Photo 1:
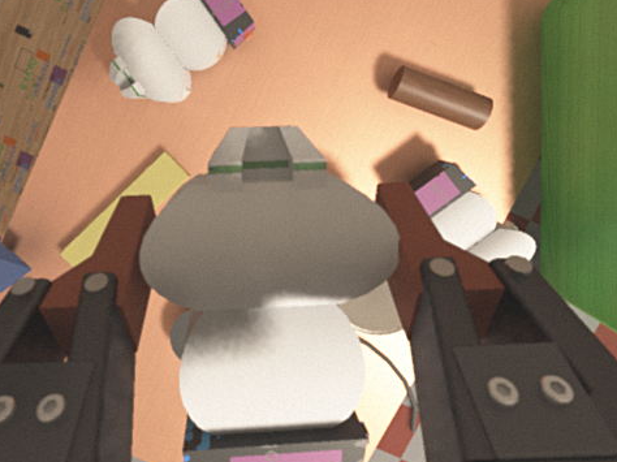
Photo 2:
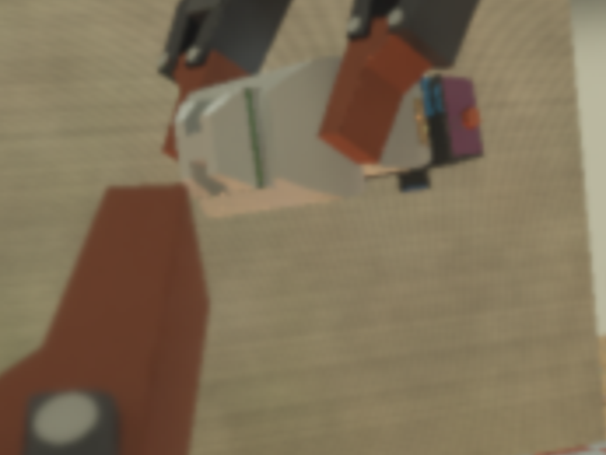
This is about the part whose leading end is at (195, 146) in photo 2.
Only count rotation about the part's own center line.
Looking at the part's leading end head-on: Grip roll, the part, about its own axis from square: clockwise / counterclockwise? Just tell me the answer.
counterclockwise
